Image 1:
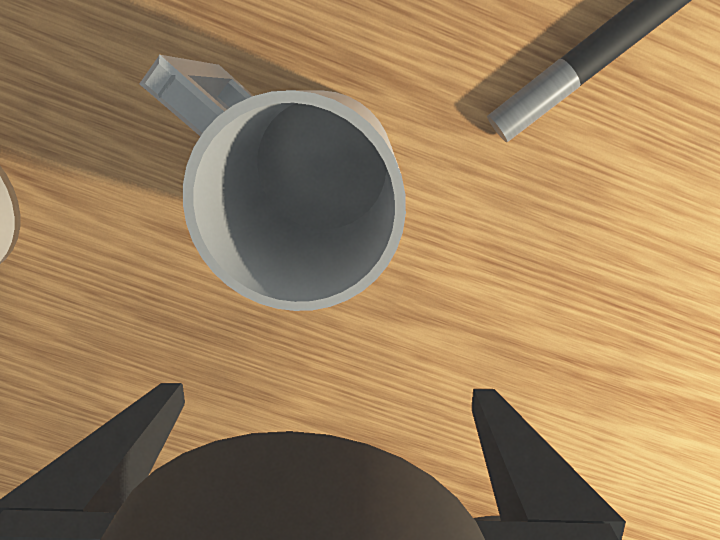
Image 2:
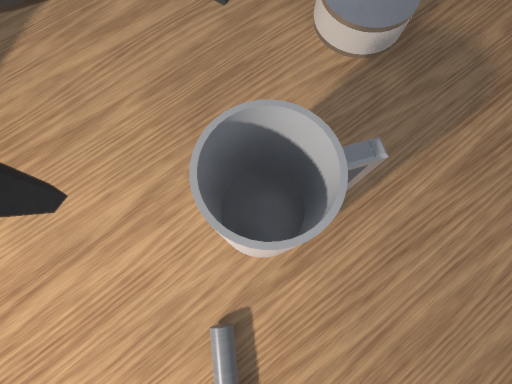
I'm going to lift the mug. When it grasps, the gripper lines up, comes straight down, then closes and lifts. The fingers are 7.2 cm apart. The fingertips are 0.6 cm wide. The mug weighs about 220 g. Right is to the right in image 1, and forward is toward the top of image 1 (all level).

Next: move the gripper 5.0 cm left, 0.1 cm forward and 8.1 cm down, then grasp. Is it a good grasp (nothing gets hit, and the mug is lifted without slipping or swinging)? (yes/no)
no
